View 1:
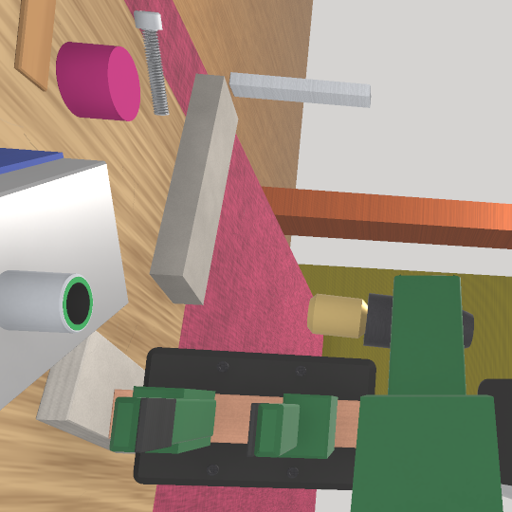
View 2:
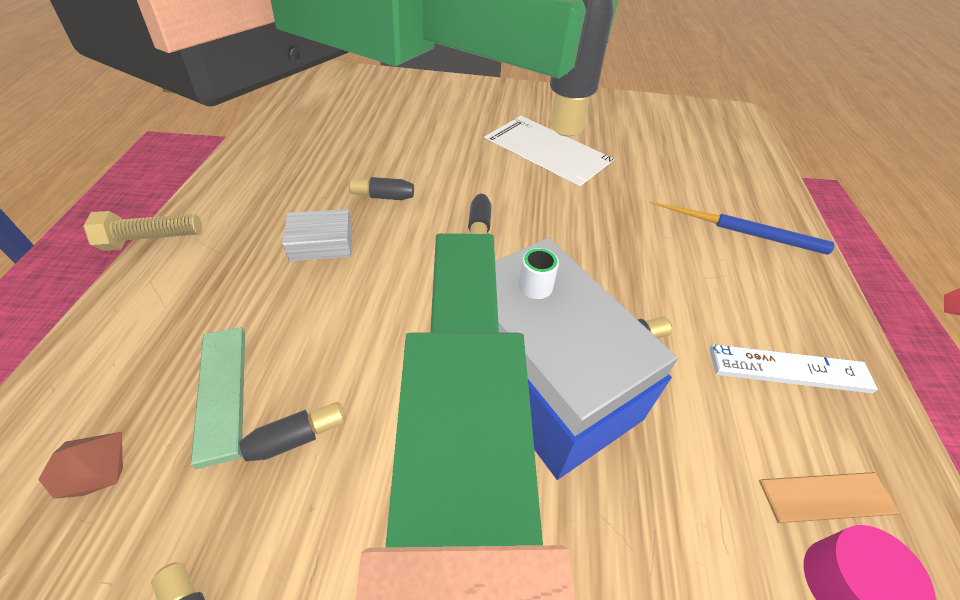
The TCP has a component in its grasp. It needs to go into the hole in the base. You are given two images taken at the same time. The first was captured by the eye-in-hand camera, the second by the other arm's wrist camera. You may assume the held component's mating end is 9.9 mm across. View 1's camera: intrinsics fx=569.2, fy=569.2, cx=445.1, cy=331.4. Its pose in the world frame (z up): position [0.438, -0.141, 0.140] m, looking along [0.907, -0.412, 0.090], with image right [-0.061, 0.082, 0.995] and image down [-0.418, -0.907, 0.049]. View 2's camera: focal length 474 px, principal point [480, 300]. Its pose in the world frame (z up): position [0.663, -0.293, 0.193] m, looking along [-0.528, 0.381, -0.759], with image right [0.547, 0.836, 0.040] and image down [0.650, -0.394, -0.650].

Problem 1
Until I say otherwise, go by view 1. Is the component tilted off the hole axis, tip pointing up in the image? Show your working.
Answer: Tip at [308, 313]
30 mm back along its center line: [429, 326]
If it were straight, that would be at [430, 319]
The difference has a component of 7.2 px down in the image
At about 3.97 px/mm, that's 7.2 / 3.97 = 1.8 mm
Its rear end leans asin(1.8 / 30) = 3° that way, so its tip points up in the image
So: yes
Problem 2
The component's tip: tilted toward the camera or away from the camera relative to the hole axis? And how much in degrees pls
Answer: toward, 4 degrees
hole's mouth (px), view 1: [78, 303]
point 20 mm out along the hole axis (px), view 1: [165, 308]
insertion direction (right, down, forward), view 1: [-0.99, -0.05, -0.09]
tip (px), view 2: [566, 129]
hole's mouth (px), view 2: [540, 259]
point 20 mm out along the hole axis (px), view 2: [548, 219]
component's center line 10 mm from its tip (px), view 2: [571, 98]
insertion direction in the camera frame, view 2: [-0.04, 0.65, 0.76]
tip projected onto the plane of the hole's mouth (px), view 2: [541, 258]
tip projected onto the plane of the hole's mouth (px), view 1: [76, 301]
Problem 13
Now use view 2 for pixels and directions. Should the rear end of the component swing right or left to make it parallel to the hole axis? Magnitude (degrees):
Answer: right, 2 degrees
